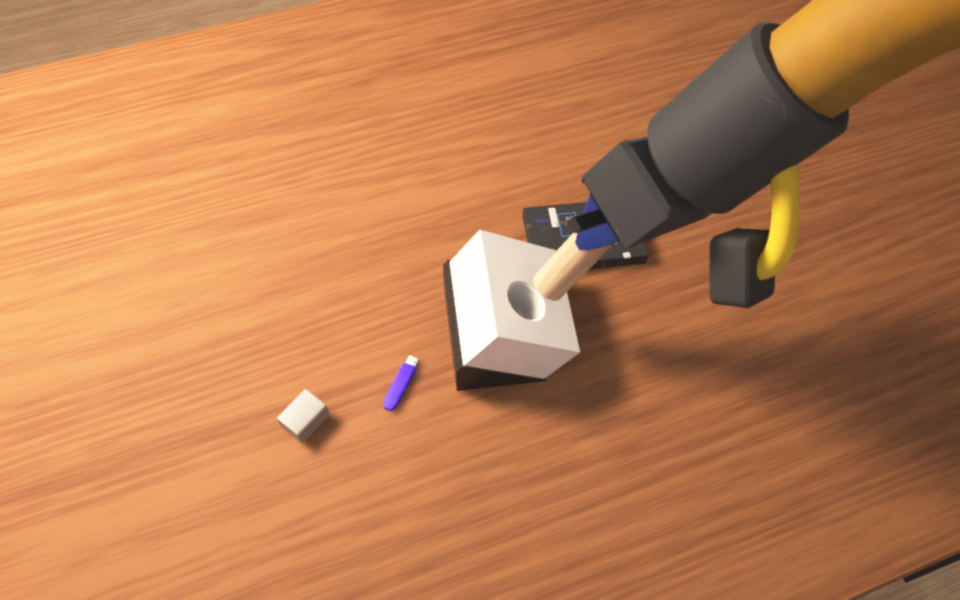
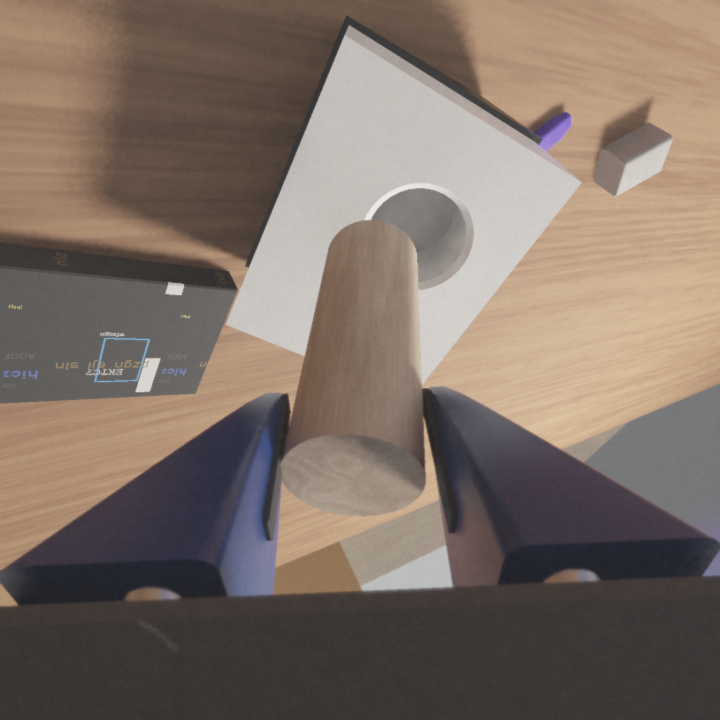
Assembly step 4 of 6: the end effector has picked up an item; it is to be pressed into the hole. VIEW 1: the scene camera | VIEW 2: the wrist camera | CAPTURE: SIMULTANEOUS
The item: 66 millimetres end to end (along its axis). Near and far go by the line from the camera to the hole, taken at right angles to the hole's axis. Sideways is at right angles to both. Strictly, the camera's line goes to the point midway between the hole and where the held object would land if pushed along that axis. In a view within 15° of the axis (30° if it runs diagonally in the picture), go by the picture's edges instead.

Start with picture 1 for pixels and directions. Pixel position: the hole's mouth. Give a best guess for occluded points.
(526,300)
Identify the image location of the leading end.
(547,287)
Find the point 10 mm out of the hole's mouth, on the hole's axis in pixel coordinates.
(534,293)
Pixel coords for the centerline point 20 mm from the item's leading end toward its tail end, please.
(564,269)
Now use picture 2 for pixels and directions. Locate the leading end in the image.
(371,261)
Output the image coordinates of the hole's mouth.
(416,240)
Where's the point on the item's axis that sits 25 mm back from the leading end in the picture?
(366,321)
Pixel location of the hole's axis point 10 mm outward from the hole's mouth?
(420,256)
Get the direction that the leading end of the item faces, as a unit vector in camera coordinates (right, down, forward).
[0.07, -0.69, 0.72]
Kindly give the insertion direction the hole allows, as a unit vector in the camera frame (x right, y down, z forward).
[0.00, -0.61, 0.79]
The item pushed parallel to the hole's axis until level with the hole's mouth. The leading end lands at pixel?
(371,242)
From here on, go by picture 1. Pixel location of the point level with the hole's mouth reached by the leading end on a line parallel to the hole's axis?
(537,295)
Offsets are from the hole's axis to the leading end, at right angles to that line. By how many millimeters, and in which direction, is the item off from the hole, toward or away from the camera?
12.6 mm away from the camera
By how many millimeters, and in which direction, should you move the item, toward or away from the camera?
12.6 mm toward the camera
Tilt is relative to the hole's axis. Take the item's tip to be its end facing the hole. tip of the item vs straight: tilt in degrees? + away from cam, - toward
-4.9°
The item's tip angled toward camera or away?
toward
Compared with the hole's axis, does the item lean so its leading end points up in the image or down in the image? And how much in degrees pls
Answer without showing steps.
4.7° down
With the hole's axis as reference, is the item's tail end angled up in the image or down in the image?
up
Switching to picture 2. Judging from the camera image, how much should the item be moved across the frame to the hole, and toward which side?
12.8 mm toward the right
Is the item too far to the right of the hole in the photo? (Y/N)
N
